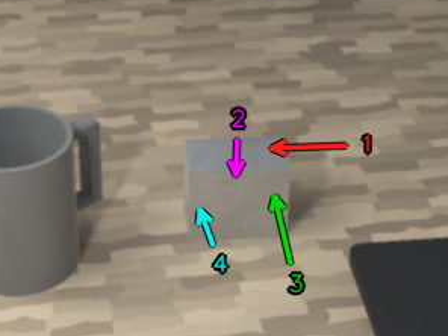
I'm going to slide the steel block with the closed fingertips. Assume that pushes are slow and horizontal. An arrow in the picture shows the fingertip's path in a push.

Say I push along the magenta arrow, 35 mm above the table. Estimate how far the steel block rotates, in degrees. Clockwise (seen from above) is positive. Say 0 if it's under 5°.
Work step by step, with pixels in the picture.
The push goes from (237, 140) to (235, 174).
In the picture, it goes mostly down.
The center of mass is at (235, 188). Projected to the push's height, it's at (235, 179).
The push's line passes through the center of mass.
Pushing down, through the center of mass, slides it with almost no turn.
Answer: 0
